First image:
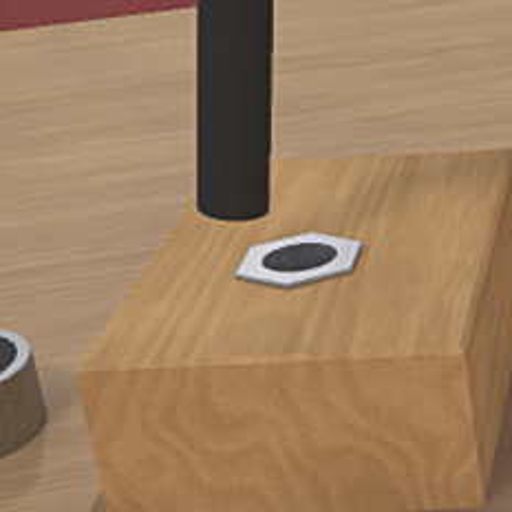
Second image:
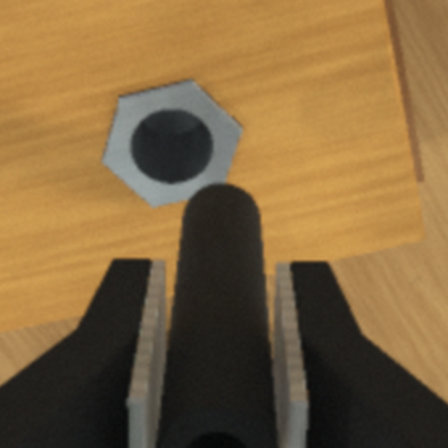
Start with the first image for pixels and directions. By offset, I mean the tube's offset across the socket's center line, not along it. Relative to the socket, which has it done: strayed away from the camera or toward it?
toward

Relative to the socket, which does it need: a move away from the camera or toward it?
away

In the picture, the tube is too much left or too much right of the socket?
Too much left

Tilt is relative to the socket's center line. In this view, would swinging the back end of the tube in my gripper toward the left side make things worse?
No

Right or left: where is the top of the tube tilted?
right
